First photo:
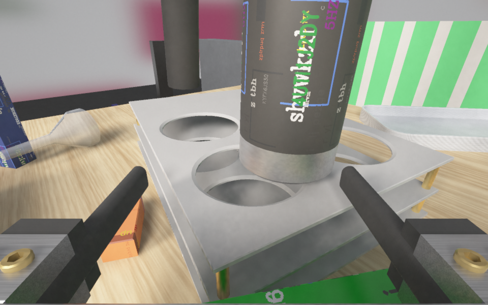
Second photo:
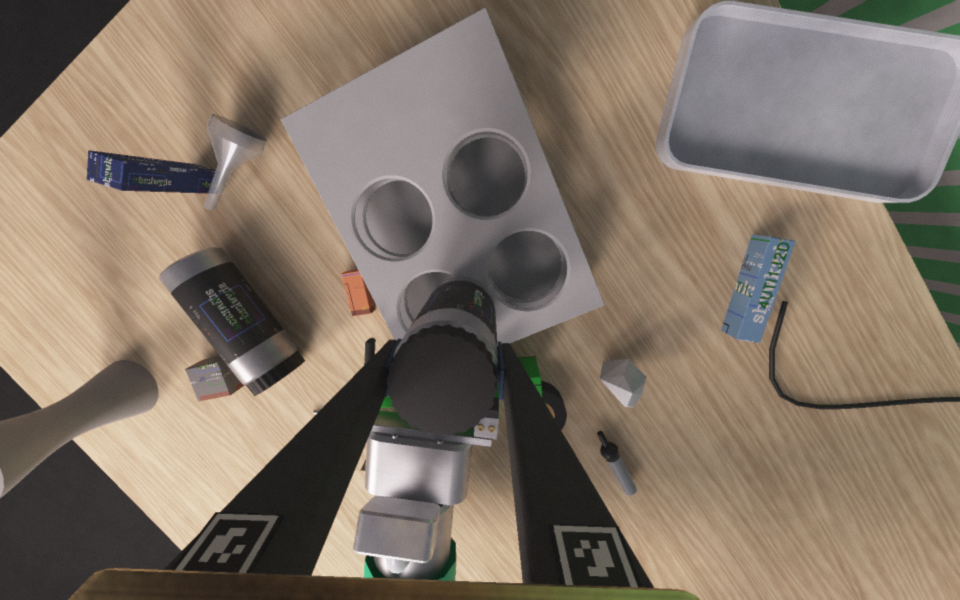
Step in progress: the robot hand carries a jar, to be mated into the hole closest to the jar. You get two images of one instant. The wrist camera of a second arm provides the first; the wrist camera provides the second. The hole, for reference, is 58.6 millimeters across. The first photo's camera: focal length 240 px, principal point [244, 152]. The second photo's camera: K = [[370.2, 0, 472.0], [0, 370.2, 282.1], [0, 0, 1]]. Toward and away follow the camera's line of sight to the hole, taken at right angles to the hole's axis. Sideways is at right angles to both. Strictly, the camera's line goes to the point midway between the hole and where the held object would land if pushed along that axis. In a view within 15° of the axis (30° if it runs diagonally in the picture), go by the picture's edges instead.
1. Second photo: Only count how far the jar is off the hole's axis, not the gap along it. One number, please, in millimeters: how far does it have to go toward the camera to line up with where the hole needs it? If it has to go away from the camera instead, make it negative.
-9.7 mm
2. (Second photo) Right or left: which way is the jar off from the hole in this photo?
It's off to the right.
